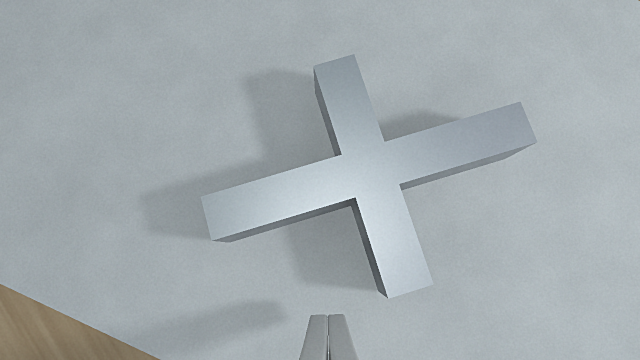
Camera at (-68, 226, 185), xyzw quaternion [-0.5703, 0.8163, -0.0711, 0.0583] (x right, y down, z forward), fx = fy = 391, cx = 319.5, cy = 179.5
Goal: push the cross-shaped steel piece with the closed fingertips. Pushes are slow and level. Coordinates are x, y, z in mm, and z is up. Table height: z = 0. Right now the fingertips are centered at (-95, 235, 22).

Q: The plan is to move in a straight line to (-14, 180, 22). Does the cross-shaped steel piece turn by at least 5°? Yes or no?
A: Yes
